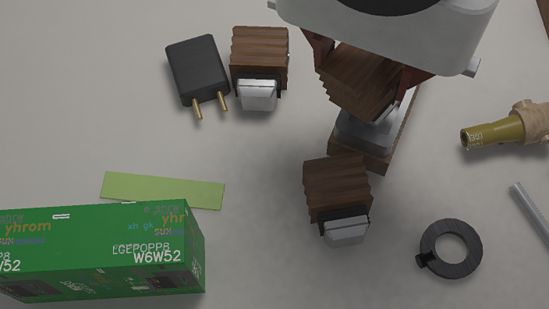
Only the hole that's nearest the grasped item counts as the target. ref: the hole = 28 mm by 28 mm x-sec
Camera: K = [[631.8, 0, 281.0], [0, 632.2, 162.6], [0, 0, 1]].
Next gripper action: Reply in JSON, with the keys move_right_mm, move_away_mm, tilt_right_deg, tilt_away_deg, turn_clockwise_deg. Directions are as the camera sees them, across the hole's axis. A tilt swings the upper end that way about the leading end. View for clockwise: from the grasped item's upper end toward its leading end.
{"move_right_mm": 0.0, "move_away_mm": -0.1, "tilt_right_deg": 19, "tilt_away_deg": -2, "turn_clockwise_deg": -21}
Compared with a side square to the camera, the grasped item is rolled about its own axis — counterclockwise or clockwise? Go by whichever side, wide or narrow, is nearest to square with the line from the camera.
Counterclockwise
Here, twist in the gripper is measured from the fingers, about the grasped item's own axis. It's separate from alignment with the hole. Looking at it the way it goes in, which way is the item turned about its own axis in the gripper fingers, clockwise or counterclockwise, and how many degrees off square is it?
21° clockwise
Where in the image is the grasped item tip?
(375, 107)
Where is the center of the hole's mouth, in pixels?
(375, 110)
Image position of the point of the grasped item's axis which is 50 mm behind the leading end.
(358, 61)
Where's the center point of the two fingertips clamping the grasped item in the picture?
(362, 79)
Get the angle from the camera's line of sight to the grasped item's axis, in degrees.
36 degrees
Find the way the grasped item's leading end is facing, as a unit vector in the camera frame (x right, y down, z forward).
[0.33, 0.48, 0.82]
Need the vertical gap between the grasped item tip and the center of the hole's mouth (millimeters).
4.6 mm
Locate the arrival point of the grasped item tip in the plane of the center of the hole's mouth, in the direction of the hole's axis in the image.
(375, 110)
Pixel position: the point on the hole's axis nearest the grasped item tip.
(375, 107)
